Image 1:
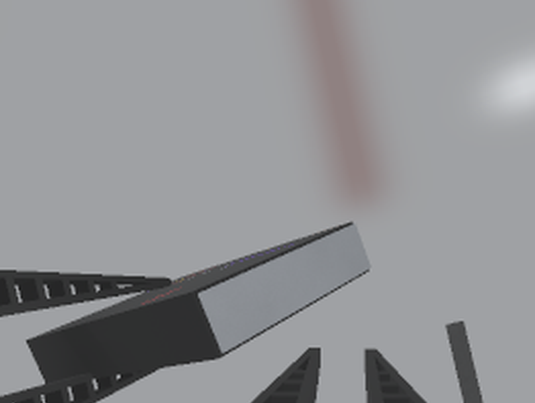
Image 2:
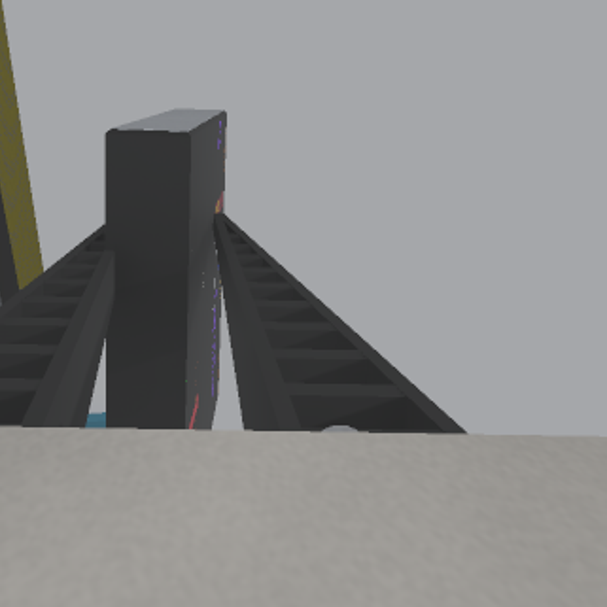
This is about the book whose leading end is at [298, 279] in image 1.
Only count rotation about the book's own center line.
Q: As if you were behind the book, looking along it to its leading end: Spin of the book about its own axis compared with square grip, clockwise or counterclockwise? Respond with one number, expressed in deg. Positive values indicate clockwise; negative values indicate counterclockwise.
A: +11
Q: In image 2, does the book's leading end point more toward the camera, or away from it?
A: away
